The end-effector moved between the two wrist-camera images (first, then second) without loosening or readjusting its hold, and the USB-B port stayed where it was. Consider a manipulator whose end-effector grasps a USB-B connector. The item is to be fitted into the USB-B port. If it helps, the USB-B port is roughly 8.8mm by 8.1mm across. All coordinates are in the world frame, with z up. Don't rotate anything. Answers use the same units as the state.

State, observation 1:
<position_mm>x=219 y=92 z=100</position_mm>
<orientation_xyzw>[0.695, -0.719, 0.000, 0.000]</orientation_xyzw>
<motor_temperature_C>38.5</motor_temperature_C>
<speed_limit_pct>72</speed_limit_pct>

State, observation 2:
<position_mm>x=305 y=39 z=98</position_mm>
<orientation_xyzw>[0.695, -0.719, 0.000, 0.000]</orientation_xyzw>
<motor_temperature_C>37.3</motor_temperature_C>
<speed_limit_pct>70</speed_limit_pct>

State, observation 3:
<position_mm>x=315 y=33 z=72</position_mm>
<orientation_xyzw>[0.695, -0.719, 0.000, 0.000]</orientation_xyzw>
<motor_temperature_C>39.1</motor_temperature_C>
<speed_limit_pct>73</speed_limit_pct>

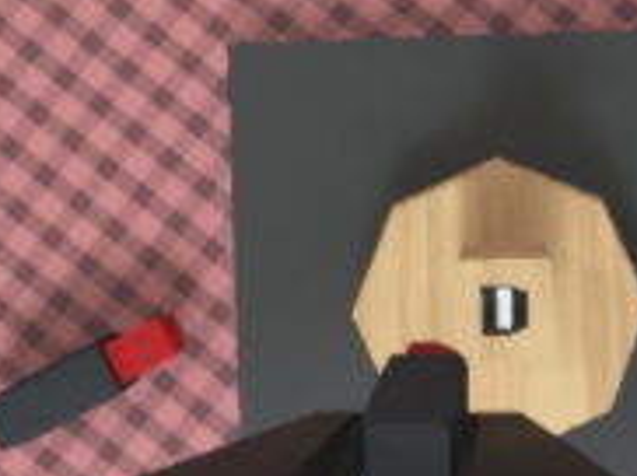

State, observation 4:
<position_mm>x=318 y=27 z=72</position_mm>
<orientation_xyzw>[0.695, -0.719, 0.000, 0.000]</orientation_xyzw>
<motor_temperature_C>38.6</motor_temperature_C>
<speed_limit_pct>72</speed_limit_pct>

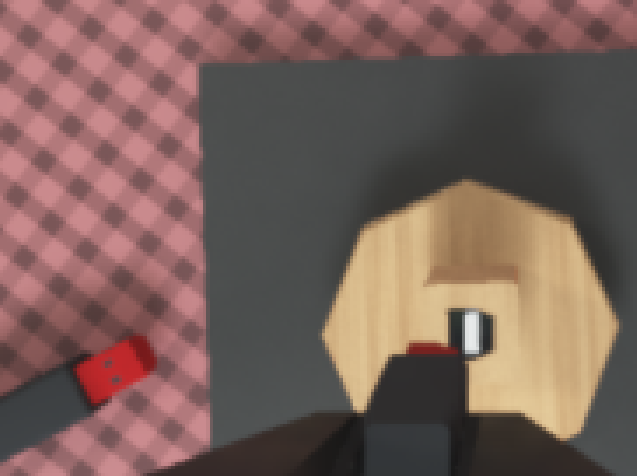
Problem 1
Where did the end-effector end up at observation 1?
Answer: x=219 y=92 z=100
